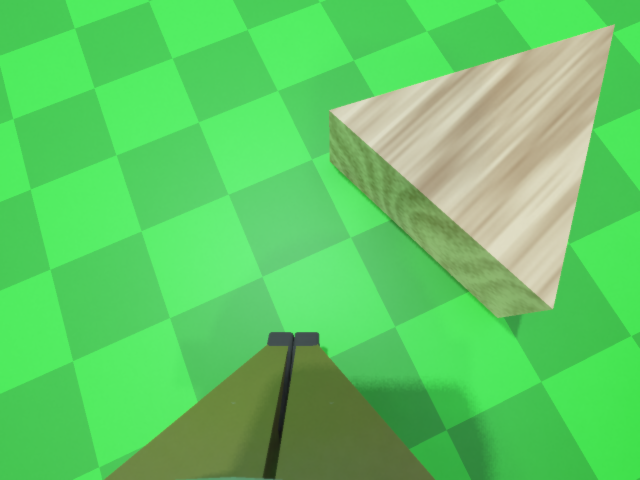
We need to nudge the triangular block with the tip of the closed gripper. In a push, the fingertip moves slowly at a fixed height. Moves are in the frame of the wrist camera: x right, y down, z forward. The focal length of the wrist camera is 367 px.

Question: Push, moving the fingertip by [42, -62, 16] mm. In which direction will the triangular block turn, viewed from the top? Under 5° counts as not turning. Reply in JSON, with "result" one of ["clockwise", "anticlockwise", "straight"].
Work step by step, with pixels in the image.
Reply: The push goes from [294, 340] to [428, 134].
In the image, it goes mostly up.
The center of mass is at [476, 163].
The push's line passes left of the center of mass.
Pushing up, left of the center of mass, turns it clockwise.
Answer: {"result": "clockwise"}

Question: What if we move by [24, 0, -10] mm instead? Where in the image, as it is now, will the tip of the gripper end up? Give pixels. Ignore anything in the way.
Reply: [388, 351]

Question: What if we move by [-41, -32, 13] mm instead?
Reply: [166, 226]

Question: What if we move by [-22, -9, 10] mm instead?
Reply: [225, 303]

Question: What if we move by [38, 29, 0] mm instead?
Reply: [432, 444]

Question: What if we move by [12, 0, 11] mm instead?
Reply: [337, 331]
